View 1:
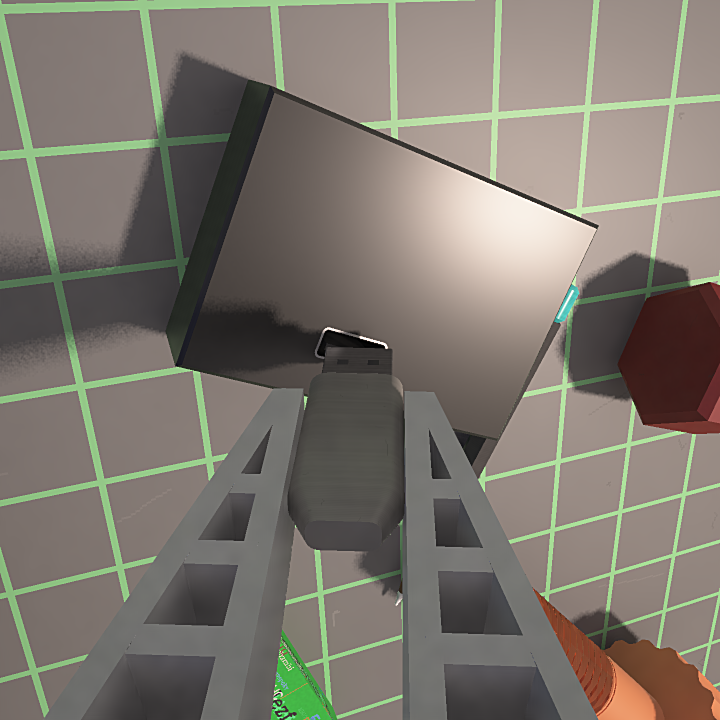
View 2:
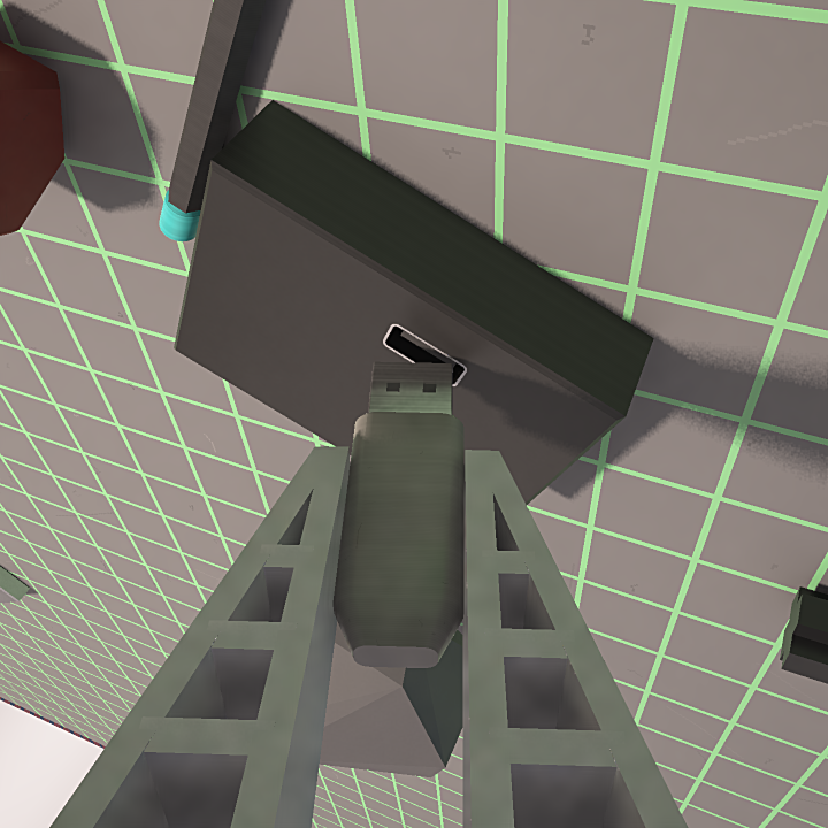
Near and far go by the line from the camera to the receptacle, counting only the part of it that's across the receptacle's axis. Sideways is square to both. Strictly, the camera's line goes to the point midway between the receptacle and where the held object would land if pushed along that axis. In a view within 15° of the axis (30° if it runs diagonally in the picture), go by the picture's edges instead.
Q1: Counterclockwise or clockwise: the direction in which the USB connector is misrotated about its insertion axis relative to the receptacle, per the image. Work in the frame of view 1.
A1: counterclockwise
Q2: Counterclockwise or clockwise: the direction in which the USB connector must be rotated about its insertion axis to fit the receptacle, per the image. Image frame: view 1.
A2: clockwise
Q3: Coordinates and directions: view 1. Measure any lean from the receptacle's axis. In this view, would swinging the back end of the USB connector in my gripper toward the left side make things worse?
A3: Yes
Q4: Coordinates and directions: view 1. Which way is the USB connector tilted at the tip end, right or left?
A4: Right
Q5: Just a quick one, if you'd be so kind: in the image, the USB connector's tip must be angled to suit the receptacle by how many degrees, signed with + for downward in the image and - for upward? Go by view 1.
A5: +4°
